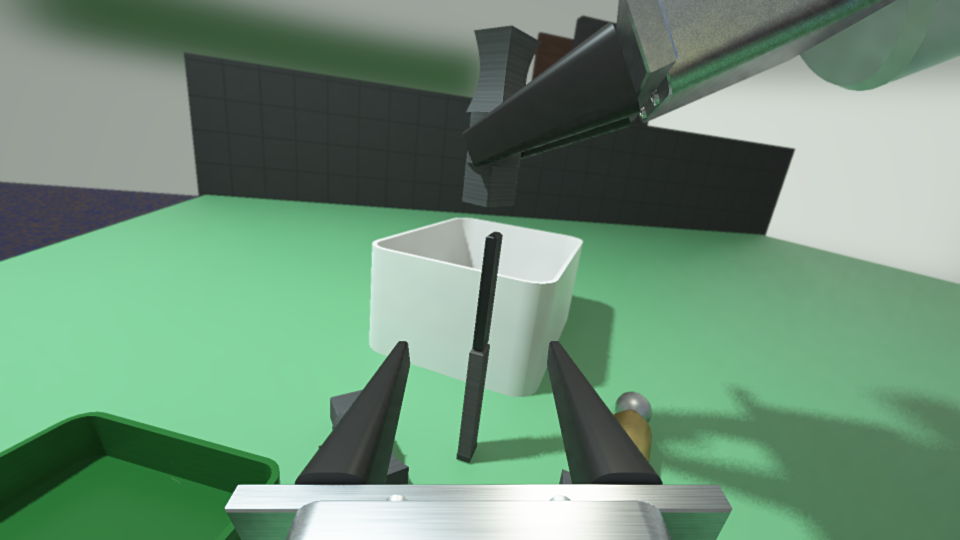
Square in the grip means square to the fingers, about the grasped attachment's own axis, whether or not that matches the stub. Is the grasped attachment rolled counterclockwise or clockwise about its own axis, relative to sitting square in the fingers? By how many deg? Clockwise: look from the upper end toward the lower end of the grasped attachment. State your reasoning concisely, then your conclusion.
Across its lower end, its midline runs from [476, 201] to [501, 206]
Square in the fingers, that would run from [473, 201] to [504, 206]
So it's rolled about 22° clockwise
Final answer: 22° clockwise

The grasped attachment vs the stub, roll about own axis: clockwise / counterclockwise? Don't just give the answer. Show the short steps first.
Across its lower end, its midline runs from [476, 201] to [501, 206]
Matched to the stub, that would run from [473, 201] to [504, 206]
So it's rolled about 22° clockwise
Final answer: clockwise

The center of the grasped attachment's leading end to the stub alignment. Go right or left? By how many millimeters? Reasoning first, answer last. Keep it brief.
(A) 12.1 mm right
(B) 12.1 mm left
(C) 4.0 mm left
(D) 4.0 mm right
Lower end at [488, 203], stub at [494, 233]
Gap along the axis ≈ 11.2 mm
Pushed straight on, it lands at [485, 231]
Its miss has a component of 9.9 px left
Scale that way ≈ 2.5 px/mm
Offset = 9.9 / 2.5 = 4.0 mm
Final answer: D
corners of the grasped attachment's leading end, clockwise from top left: [461, 201], [489, 200], [514, 205], [487, 207]
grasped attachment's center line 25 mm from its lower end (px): [496, 136]
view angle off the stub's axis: 78°
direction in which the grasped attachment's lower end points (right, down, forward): [-0.11, 0.95, 0.29]
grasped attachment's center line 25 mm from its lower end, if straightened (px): [496, 136]
